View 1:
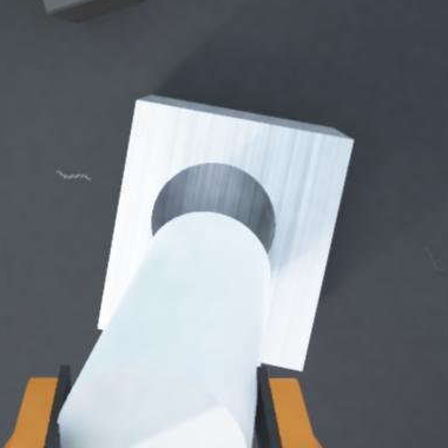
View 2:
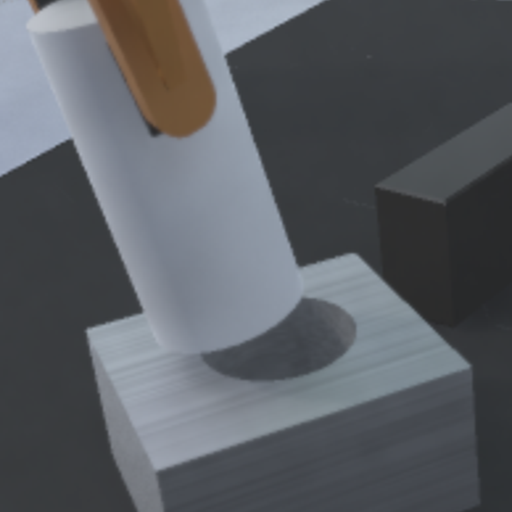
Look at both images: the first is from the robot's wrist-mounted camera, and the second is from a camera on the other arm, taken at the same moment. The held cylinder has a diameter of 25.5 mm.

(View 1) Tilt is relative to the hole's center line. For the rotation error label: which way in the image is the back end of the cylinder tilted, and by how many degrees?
Left, 6.0°
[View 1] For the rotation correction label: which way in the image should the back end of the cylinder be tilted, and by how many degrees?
Right, 6.0°
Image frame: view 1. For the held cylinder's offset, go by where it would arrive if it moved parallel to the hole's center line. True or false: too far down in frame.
True
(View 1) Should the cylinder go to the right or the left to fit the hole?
It should go to the right.
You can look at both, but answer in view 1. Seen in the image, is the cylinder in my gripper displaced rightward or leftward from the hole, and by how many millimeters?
Leftward, 1 mm
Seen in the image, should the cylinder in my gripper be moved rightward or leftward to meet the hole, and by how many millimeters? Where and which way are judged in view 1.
Rightward, 1 mm
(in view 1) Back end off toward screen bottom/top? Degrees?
Toward screen bottom, 8.9°
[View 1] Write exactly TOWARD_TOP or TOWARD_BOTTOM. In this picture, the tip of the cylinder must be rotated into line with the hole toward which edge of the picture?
TOWARD_BOTTOM
